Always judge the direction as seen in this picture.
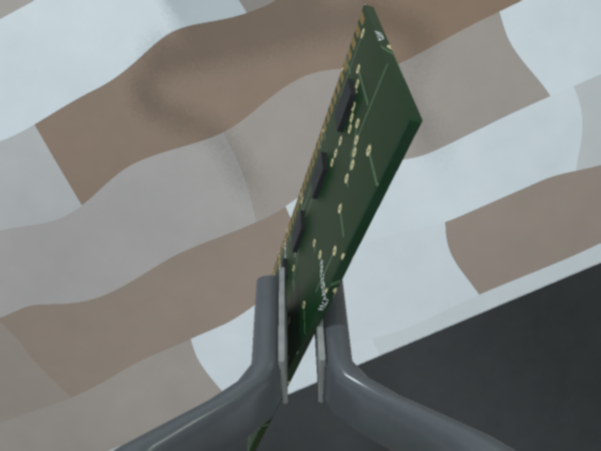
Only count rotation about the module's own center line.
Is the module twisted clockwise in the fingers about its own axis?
Yes
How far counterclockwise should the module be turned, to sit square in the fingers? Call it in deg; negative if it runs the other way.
16
